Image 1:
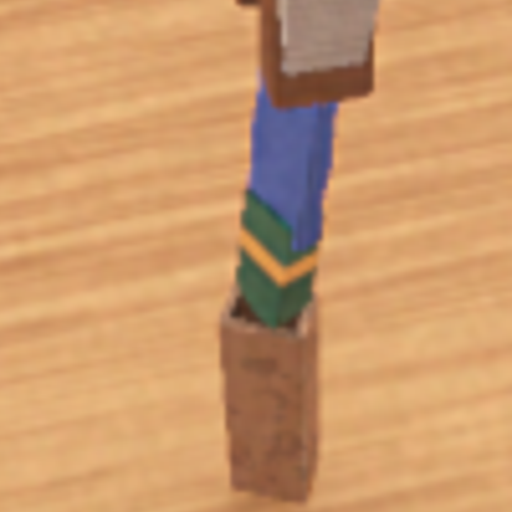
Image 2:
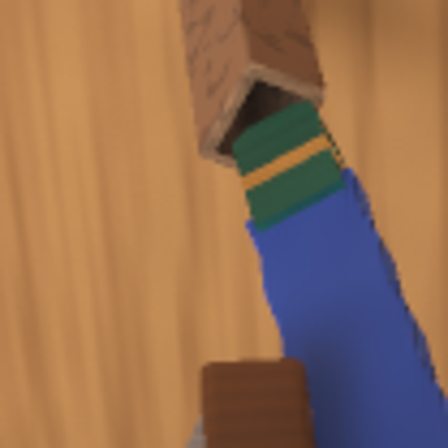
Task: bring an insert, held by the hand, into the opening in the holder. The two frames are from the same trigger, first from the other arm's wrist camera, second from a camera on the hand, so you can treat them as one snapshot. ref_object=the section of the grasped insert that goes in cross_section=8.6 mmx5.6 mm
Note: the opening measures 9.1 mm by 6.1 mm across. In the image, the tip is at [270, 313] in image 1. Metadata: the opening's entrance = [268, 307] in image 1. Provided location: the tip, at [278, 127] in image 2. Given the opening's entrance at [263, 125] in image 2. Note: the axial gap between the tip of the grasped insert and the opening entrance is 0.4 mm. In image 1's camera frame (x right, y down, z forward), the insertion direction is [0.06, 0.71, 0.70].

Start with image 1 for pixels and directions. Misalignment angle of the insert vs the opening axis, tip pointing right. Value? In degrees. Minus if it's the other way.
-6
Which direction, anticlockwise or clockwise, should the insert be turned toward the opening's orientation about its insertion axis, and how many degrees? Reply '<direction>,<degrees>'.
anticlockwise,37
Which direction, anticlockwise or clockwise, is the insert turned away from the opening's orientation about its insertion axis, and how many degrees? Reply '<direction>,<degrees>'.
clockwise,37
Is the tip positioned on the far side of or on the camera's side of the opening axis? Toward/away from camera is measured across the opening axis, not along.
camera's side
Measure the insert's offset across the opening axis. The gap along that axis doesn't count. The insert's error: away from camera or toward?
Toward the camera.
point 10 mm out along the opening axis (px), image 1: [266, 254]
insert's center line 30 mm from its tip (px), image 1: [291, 144]
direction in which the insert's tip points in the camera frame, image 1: [-0.05, 0.70, 0.71]
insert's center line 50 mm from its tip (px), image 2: [375, 412]
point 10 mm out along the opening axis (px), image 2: [274, 181]
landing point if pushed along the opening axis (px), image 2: [277, 124]
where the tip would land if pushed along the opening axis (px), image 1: [270, 315]
